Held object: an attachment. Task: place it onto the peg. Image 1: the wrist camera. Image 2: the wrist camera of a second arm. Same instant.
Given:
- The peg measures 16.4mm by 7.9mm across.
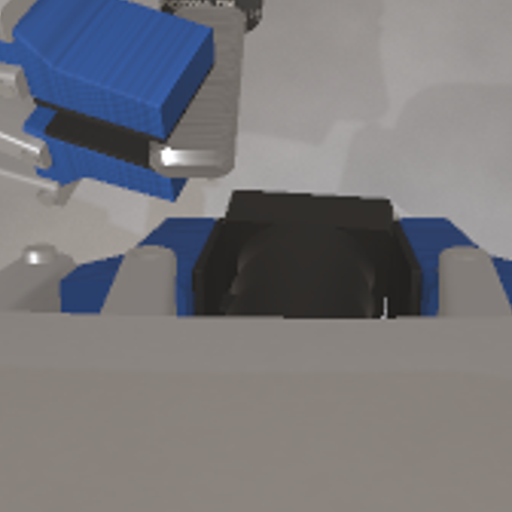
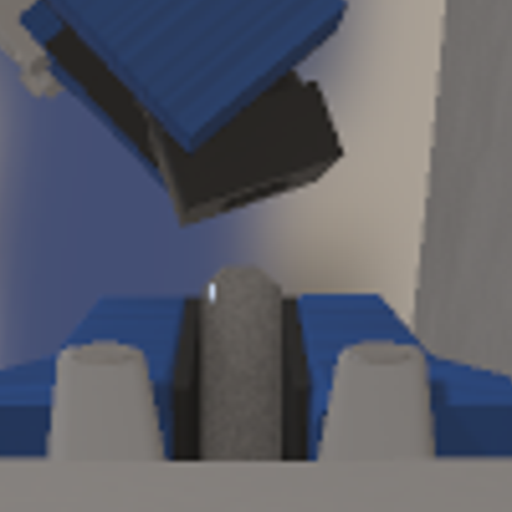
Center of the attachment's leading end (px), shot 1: (310, 238)
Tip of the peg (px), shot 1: (190, 171)
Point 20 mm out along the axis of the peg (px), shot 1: (180, 263)
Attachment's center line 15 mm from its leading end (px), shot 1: (302, 293)
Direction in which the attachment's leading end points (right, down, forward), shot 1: [0.11, -0.56, 0.82]
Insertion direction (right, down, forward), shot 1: [0.02, -0.81, 0.59]
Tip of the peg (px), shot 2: (241, 273)
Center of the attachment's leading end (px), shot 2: (257, 194)
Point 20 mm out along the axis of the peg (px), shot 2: (240, 89)
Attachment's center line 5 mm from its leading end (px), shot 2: (243, 156)
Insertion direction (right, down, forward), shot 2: [0.00, 1.00, -0.10]
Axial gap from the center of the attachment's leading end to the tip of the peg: 12.7 mm
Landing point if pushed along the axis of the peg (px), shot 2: (257, 296)
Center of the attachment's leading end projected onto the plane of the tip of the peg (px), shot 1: (310, 181)

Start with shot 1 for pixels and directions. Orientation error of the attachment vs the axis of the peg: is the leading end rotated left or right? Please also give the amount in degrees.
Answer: 7° right

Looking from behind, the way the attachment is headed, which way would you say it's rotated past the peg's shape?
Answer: Counterclockwise.

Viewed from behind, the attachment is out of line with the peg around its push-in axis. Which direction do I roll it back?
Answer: Clockwise

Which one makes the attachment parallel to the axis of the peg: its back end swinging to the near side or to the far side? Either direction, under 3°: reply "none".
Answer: Far side

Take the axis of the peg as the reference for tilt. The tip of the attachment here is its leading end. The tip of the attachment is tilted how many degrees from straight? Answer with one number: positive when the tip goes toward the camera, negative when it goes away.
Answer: -19°

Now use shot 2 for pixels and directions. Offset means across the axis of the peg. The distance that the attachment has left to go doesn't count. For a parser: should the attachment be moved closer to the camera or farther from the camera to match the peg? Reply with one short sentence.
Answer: It should be moved closer to the camera.

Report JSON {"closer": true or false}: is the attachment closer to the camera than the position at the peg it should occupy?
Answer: {"closer": false}
